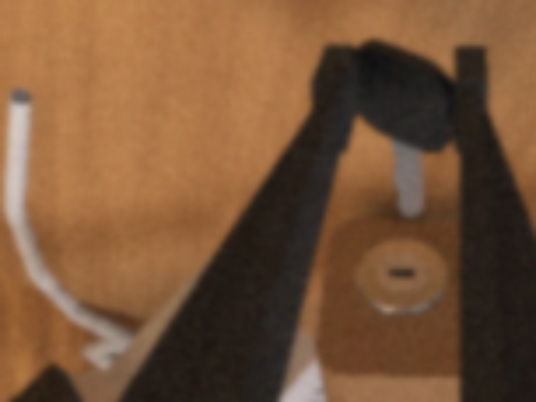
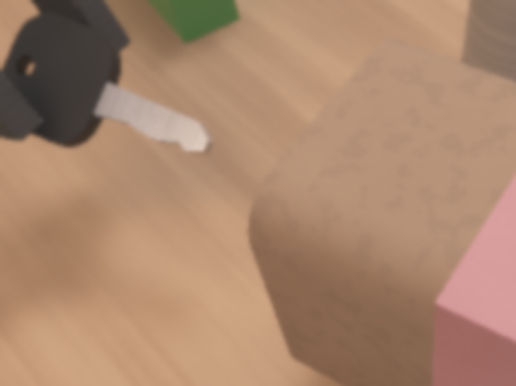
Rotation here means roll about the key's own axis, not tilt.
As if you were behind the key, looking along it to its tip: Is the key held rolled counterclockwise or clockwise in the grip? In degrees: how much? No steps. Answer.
clockwise, 30 degrees
